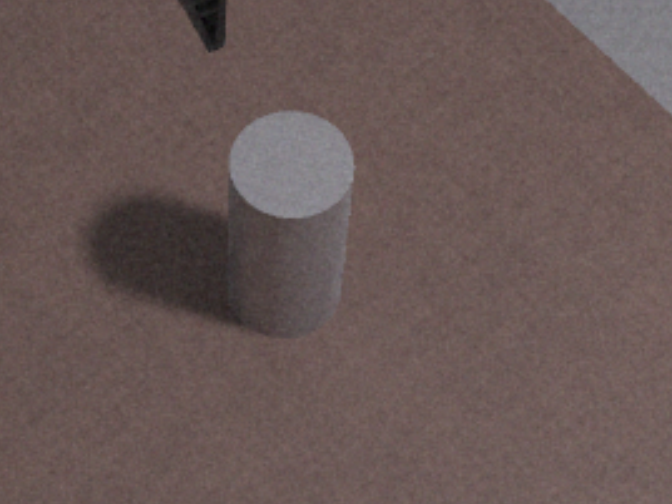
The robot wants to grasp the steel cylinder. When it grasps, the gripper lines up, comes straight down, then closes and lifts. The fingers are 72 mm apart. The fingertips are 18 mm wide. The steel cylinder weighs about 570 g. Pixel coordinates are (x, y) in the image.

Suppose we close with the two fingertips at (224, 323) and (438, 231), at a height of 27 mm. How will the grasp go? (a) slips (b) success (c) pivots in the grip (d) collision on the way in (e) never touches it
b
